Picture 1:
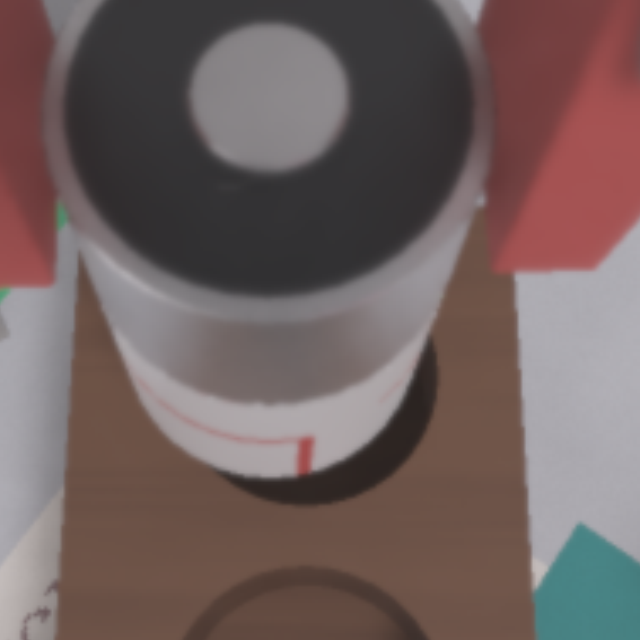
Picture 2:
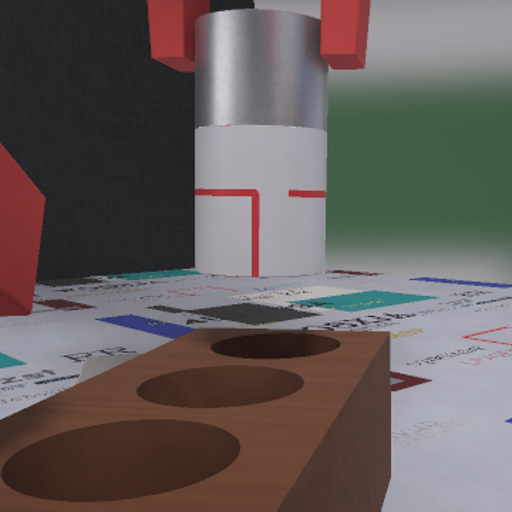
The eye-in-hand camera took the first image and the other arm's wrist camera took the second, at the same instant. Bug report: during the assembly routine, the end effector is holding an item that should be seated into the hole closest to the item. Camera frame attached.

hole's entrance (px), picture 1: [305, 372]
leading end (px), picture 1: [271, 331]
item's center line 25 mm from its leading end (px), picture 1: [270, 261]
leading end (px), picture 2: [260, 270]
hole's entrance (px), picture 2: [275, 344]
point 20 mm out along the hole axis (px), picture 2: [274, 267]
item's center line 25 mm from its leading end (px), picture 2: [261, 172]
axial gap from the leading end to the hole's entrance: 19 mm
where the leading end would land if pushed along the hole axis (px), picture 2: [262, 344]
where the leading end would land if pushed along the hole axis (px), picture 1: [276, 374]
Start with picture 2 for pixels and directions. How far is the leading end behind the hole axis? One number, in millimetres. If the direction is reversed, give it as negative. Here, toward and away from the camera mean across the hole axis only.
1
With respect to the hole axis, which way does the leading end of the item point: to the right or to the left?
left
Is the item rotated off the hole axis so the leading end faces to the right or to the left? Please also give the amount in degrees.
1.8° left
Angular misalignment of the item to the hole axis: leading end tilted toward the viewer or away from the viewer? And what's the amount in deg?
0.8° away
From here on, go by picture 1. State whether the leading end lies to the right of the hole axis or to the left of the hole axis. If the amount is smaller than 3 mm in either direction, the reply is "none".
left
